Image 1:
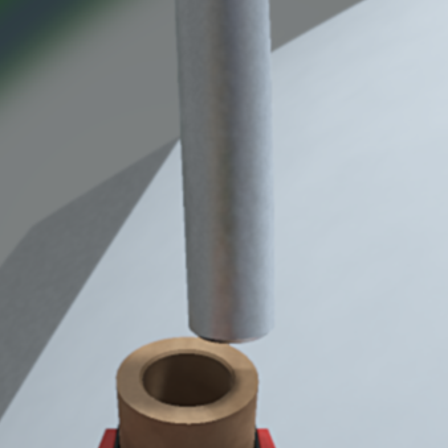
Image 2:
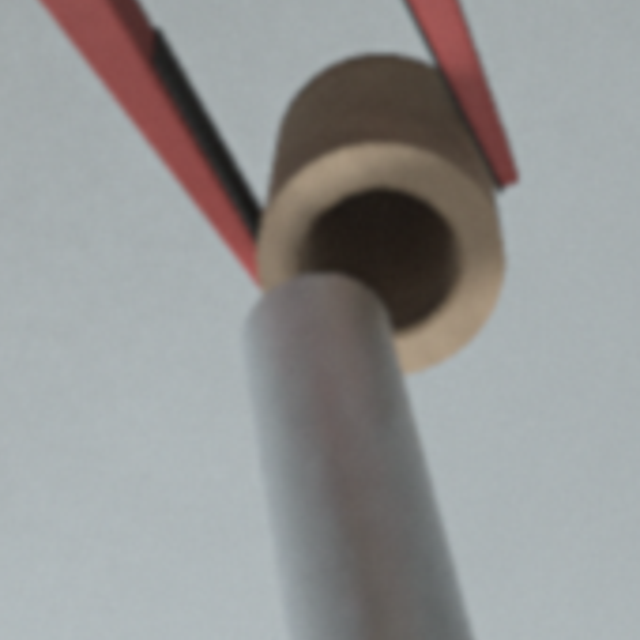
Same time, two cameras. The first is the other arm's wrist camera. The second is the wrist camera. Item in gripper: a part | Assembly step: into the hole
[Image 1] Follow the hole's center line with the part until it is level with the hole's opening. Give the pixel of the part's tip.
(229, 375)
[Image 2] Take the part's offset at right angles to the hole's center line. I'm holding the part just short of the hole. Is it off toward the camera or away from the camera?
It's off away from the camera.
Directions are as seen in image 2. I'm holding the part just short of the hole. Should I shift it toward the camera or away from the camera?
I should shift it toward the camera.
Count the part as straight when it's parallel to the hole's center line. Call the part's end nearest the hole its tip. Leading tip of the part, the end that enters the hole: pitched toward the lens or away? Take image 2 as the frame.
Toward the lens
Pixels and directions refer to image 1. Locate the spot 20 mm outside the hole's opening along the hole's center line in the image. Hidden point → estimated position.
(187, 271)
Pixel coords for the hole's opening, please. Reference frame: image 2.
(381, 263)
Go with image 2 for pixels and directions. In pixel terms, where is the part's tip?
(314, 331)
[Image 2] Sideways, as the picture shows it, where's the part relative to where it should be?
Too far left
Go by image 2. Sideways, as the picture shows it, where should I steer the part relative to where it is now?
Further right
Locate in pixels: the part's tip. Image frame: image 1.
(231, 331)
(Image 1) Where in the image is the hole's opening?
(187, 376)
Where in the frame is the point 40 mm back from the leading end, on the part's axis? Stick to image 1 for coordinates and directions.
(224, 77)
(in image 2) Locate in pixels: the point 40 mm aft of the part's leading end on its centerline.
(375, 616)
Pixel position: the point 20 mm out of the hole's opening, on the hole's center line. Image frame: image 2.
(381, 342)
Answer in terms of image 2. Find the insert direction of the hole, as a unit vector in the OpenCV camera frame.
[-0.03, -0.45, 0.89]
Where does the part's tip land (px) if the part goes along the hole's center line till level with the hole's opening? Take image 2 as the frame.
(316, 296)
